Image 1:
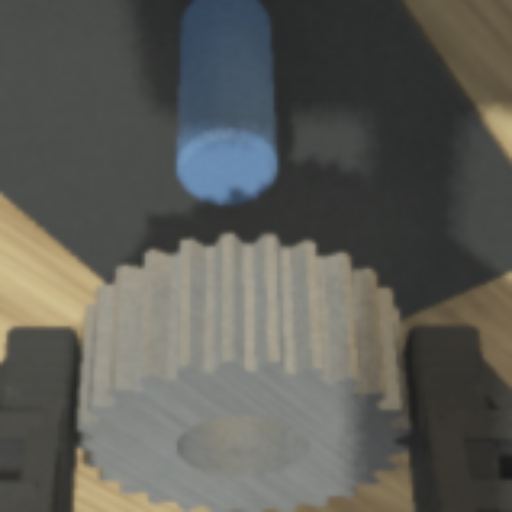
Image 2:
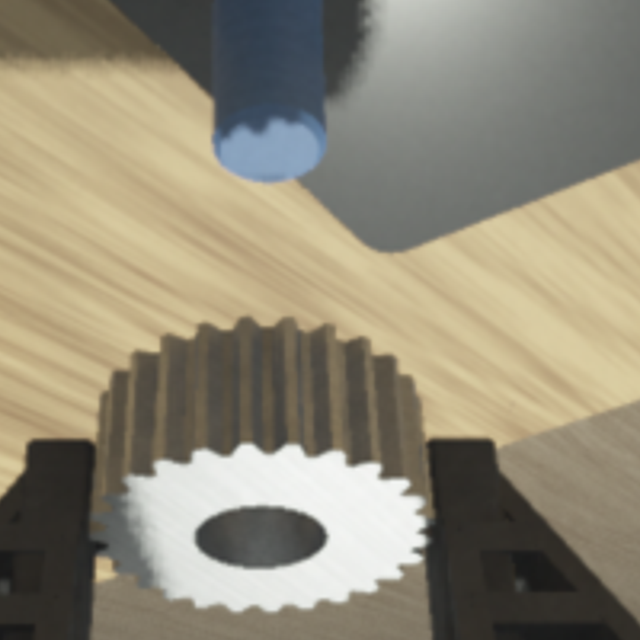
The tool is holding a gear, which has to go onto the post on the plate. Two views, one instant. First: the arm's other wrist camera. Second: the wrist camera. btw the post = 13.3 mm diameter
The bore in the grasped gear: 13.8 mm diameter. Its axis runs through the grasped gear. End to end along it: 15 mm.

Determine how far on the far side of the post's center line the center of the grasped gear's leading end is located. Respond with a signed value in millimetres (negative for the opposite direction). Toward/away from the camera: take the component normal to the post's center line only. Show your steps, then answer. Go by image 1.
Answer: Image 1: leading end at [241, 330], post at [227, 172]
Image 2: leading end at [259, 419], post at [269, 151]
Let g be the gap along the axis, d the offset away from image 1's camera, and s the offset to the right in image 1
s ≈ 1.4 mm
In image 1 it looks 17.4 mm out along the axis: 0.66 g + 0.75 d - 0.01 s = 17.4
In image 2 it looks 27.8 mm out along the axis: 0.76 g - 0.65 d - 0.01 s = 27.8
Solving: g = 32.2 mm, d = -5.1 mm
=> -5.1
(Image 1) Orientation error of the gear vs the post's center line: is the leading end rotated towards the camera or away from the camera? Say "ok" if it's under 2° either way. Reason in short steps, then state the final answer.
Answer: Leading end at [241, 330]
10 mm back along its center line: [242, 408]
If it were straight, that would be at [242, 402]
The difference has a component of 7.2 px away from the camera
At about 5.64 px/mm, that's 7.2 / 5.64 = 1.3 mm
Its back end leans asin(1.3 / 10) = 7° that way, so its leading end points towards the camera
=> towards
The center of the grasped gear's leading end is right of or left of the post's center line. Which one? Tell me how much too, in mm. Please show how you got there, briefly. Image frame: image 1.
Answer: Leading end at [241, 330], post at [227, 172]
Gap along the axis ≈ 32.1 mm
Pushed straight on, it lands at [237, 142]
Its miss has a component of 10.8 px right
Scale that way ≈ 7.67 px/mm
Offset = 10.8 / 7.67 = 1.4 mm
=> 1.4 mm right
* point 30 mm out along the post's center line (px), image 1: [228, 345]
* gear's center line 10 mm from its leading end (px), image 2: [260, 498]
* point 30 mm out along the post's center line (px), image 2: [272, 378]
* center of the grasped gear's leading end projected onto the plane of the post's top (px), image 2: [257, 180]
